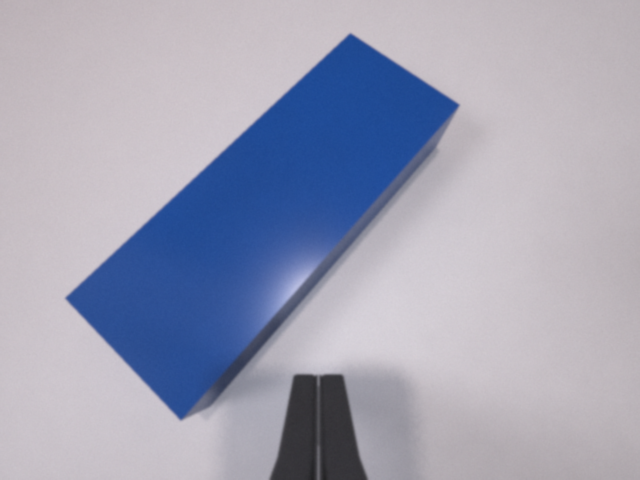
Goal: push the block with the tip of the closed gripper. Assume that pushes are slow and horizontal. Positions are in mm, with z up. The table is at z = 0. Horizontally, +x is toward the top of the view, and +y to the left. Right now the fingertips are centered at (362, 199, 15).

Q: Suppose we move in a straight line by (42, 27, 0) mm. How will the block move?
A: It slides, and turns clockwise by about 20° (seen from above).

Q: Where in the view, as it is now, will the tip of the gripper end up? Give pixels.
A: (244, 267)

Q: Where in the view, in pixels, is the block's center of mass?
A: (284, 208)

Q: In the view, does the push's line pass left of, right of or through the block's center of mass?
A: Left of it
